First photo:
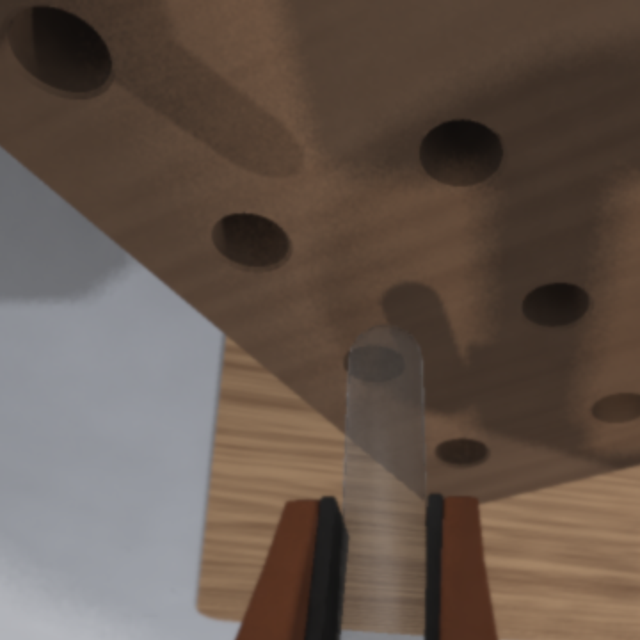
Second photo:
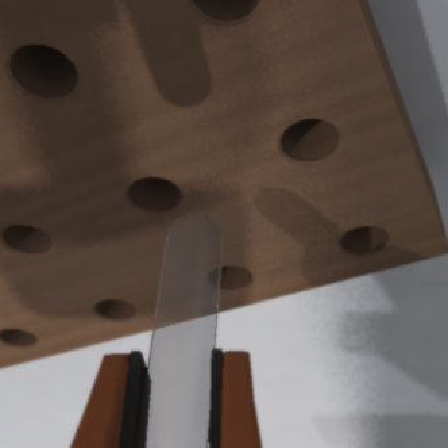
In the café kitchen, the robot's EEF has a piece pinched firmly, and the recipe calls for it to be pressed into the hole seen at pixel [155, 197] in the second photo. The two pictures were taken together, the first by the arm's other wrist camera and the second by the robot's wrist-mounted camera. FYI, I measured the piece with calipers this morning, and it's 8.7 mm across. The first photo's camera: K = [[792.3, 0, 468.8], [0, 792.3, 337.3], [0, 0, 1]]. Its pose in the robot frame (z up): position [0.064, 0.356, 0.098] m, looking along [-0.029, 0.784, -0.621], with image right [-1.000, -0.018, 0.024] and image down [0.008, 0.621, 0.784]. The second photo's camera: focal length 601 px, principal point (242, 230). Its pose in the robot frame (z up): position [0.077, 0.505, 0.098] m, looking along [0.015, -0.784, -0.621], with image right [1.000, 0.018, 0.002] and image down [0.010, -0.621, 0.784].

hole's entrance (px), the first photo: (461, 157)

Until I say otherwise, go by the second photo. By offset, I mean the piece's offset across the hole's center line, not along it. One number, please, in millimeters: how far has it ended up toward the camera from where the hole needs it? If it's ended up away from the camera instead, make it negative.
+14.5 mm

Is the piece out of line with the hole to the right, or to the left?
right
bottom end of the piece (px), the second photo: (196, 219)
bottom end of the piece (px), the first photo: (385, 333)
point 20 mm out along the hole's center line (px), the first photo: (464, 278)
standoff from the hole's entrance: 16.5 mm
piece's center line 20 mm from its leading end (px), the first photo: (385, 479)
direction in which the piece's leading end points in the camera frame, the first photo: [-0.06, -0.78, 0.62]
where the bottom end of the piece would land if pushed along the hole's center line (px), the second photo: (201, 146)

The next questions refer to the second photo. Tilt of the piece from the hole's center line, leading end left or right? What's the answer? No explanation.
right
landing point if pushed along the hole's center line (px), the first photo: (390, 237)
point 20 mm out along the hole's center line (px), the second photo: (144, 284)
